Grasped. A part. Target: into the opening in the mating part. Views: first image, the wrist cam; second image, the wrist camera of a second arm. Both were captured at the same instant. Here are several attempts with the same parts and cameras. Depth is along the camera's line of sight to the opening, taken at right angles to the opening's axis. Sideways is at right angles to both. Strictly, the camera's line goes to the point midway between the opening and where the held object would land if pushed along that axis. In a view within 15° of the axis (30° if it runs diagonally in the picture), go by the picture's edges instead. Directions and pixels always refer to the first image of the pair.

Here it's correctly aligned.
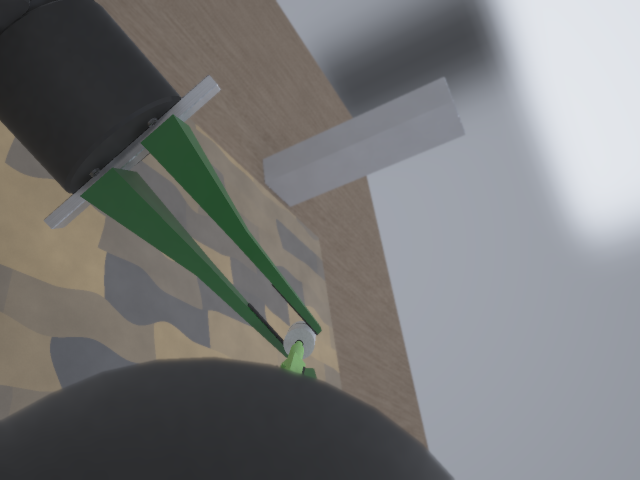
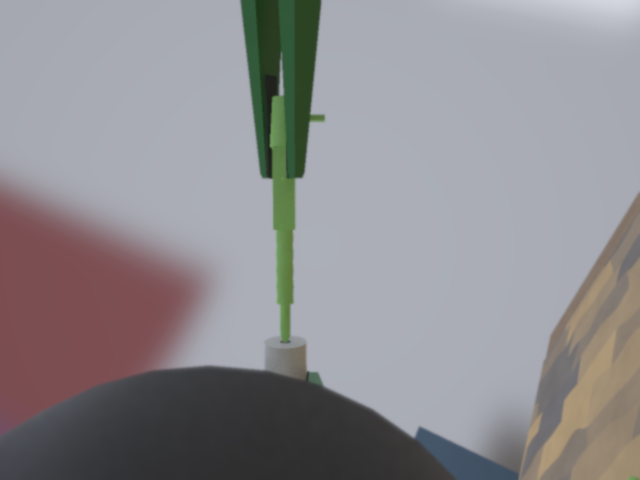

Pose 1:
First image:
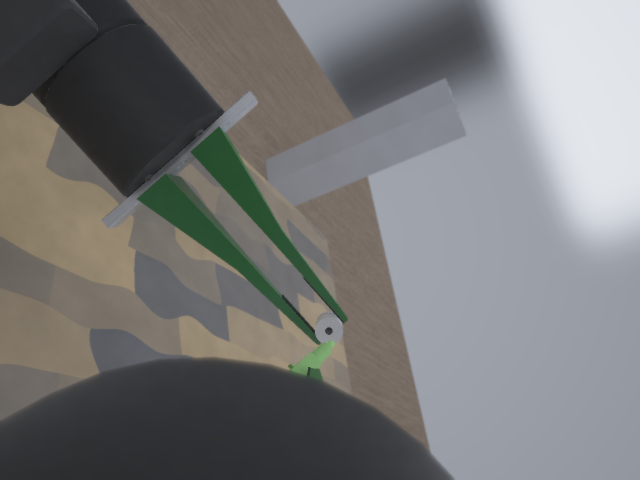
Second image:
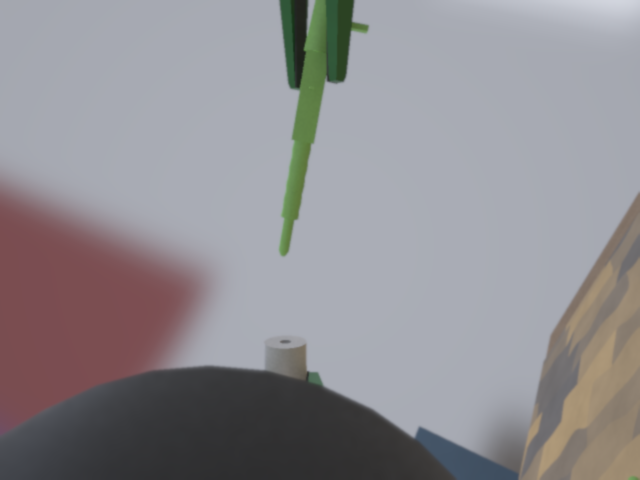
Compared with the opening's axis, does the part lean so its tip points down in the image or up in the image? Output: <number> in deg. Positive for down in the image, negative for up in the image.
-1
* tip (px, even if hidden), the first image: [332, 343]
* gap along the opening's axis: 29.6 mm

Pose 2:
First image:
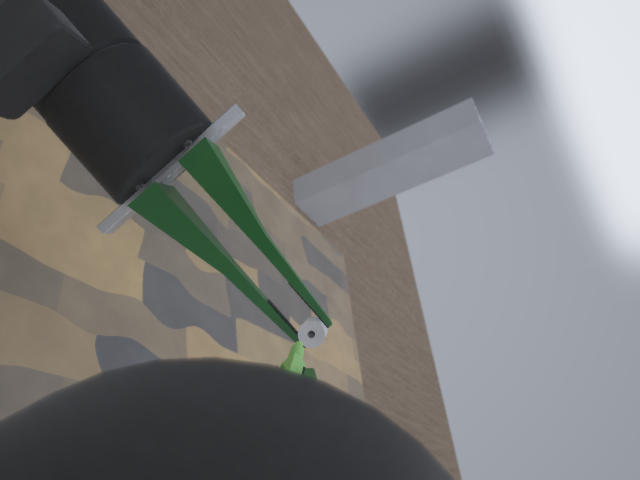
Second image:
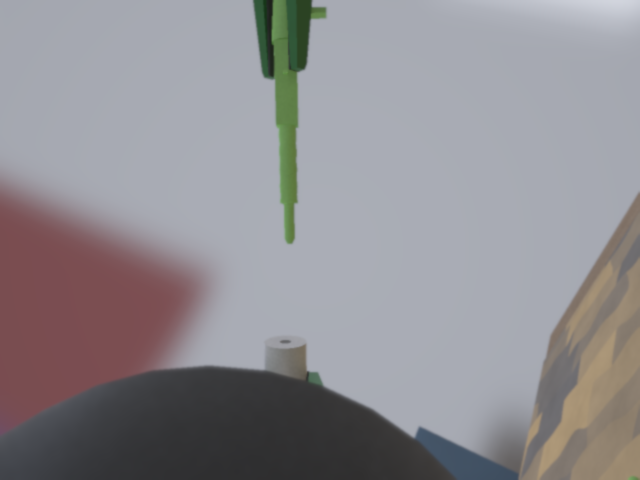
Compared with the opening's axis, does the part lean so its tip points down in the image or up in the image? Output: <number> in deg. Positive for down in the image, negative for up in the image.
-2
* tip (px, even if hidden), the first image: [299, 344]
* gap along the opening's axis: 33.9 mm

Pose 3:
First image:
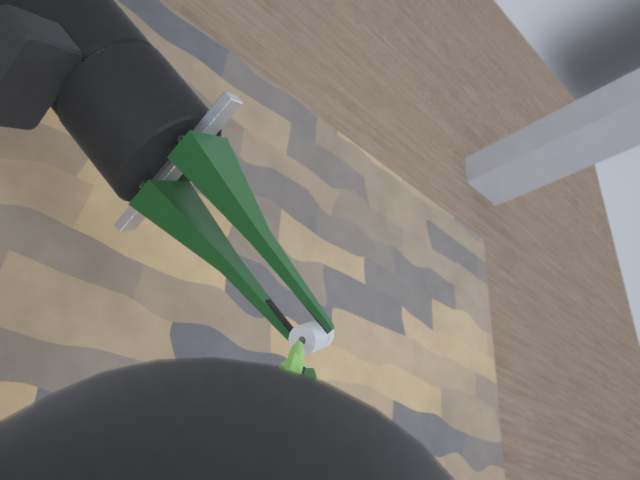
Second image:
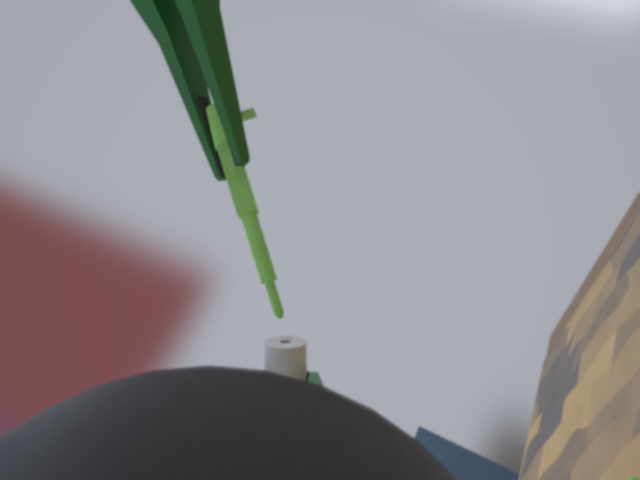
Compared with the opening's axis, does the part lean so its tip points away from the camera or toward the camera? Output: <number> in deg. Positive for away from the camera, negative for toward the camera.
22
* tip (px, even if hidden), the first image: [299, 344]
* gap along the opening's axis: 7.7 mm
